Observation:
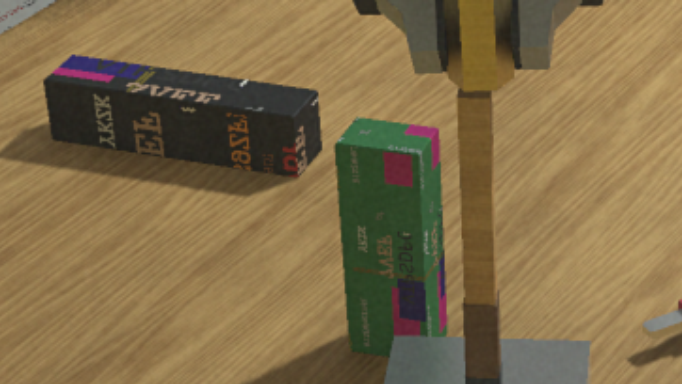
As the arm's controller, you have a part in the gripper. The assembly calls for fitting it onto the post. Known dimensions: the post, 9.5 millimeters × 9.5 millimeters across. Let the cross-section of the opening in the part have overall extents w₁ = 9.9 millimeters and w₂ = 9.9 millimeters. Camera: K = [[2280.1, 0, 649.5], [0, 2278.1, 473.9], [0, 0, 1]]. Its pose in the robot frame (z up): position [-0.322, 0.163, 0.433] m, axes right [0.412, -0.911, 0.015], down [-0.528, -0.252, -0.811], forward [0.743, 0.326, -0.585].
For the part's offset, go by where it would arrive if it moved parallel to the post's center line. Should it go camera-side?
No.
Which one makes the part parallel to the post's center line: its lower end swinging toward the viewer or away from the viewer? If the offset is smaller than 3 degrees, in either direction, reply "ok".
ok
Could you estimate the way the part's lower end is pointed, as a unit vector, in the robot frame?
[0.01, -0.02, -1.00]
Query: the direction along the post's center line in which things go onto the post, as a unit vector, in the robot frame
[0.00, 0.00, -1.00]
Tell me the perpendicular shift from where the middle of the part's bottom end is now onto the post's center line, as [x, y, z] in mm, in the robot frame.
[3.1, 4.2, 0.0]
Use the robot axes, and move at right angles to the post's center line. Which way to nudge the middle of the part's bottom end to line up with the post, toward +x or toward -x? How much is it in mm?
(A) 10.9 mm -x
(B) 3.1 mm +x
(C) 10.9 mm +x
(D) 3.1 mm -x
B
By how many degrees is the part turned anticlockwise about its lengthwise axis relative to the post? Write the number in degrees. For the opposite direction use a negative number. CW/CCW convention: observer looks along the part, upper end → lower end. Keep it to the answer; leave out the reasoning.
+3
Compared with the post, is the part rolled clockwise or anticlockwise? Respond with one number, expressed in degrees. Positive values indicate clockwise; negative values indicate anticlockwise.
-3
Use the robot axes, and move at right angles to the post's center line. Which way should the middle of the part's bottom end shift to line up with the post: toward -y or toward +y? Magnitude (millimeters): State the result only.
+y, 4.2 mm
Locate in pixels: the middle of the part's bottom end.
(481, 78)
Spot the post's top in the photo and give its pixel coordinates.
(474, 91)
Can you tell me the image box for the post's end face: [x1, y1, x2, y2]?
[456, 83, 491, 98]
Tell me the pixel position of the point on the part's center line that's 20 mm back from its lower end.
(478, 14)
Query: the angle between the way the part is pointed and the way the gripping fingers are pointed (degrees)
47 degrees
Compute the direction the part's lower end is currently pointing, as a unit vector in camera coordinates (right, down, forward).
[0.00, 0.81, 0.58]
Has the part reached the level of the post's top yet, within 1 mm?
no
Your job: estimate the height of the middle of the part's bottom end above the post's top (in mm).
6.2 mm
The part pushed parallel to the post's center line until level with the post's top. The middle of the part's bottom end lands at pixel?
(482, 98)
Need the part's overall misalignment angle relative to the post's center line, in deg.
1 degree
